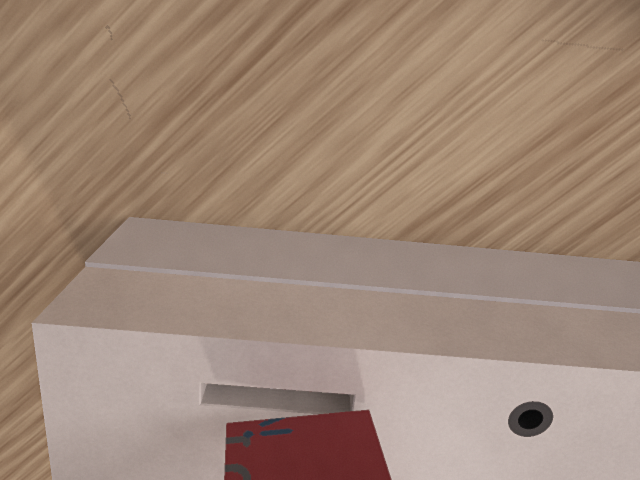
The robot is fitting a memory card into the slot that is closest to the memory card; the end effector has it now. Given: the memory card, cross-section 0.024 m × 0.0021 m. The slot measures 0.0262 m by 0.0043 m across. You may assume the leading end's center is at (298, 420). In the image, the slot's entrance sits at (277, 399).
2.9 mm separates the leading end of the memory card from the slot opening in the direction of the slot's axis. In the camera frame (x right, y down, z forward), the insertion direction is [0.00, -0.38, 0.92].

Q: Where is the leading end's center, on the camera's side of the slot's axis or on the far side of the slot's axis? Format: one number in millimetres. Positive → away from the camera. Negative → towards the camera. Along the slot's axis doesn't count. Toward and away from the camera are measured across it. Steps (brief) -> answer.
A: Leading end at (298, 420), slot at (277, 399)
Gap along the axis ≈ 2.9 mm
Pushed straight in, it lands at (299, 408)
Its miss has a component of 6.9 px away from the camera
Scale that way ≈ 4.66 px/mm
Offset = 6.9 / 4.66 = 1.5 mm
Answer: 1.5
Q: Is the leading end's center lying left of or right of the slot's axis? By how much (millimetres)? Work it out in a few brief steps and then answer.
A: Leading end at (298, 420), slot at (277, 399)
Gap along the axis ≈ 2.9 mm
Pushed straight in, it lands at (299, 408)
Its miss has a component of 23.1 px right
Scale that way ≈ 5.79 px/mm
Offset = 23.1 / 5.79 = 4.0 mm
Answer: 4.0 mm right
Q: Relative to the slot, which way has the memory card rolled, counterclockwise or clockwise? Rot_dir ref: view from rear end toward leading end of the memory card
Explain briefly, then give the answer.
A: Across its leading end, its midline runs from (226, 426) to (368, 413)
Matched to the slot, that would run from (226, 421) to (368, 418)
So it's rolled about 5° counterclockwise
Answer: Counterclockwise
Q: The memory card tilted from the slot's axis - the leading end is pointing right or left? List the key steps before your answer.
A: Leading end at (298, 420)
10 mm back along its center line: (305, 466)
If it were straight, that would be at (296, 466)
The difference has a component of 8.9 px right
At about 6.62 px/mm, that's 8.9 / 6.62 = 1.3 mm
Its rear end leans asin(1.3 / 10) = 7° that way, so its leading end points left
Answer: Left
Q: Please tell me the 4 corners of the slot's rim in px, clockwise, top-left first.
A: (200, 383), (354, 395), (351, 415), (200, 404)
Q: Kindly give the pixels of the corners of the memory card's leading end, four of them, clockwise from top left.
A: (226, 422), (369, 408), (368, 418), (227, 431)
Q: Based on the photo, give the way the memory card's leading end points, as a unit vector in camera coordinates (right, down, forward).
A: [-0.13, -0.39, 0.91]
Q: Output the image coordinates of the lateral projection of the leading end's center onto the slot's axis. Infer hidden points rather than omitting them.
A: (275, 411)
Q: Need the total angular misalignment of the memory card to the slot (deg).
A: 8
